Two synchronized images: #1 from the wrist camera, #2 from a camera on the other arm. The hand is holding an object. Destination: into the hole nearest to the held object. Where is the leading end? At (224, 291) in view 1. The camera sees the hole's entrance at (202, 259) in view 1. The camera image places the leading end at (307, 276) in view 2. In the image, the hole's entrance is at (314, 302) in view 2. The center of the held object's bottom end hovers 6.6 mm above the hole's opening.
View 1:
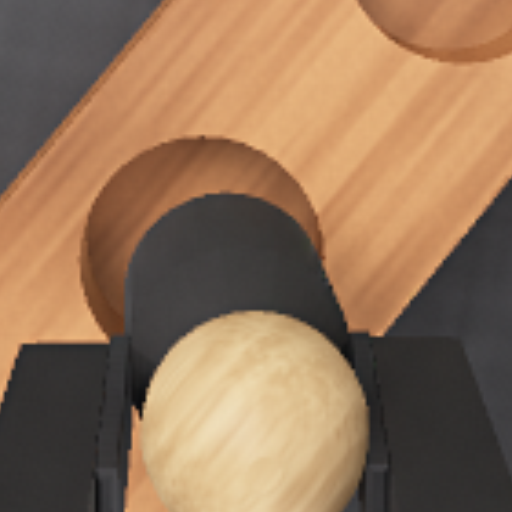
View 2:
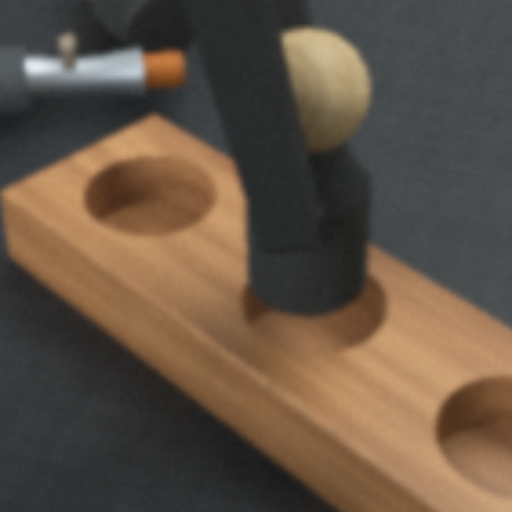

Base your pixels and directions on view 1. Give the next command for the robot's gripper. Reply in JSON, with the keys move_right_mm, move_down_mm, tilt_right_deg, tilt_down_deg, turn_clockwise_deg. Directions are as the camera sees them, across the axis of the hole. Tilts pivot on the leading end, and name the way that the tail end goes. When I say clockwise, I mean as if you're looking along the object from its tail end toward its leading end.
{"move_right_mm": -1.9, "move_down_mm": -1.2, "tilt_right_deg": -3, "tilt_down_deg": -2, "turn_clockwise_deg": 0}
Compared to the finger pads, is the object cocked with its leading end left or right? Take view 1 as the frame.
left
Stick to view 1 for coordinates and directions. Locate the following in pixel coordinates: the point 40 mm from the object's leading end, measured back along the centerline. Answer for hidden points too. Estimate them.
(264, 471)
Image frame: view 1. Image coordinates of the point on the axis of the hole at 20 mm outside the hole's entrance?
(202, 319)
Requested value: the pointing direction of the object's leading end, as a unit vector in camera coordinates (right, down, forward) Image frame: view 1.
[-0.08, -0.02, 1.00]
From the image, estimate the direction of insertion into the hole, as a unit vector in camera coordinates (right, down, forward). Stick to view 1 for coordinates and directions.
[-0.03, 0.02, 1.00]
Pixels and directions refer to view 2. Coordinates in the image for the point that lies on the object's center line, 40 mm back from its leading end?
(308, 42)
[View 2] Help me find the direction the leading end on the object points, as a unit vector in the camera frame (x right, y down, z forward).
[0.00, 0.75, 0.66]
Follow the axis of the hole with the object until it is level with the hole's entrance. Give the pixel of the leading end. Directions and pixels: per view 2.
(305, 310)
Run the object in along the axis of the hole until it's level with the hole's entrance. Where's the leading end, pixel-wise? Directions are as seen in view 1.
(223, 272)
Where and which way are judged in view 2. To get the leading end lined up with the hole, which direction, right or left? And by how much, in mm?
right, 1.3 mm
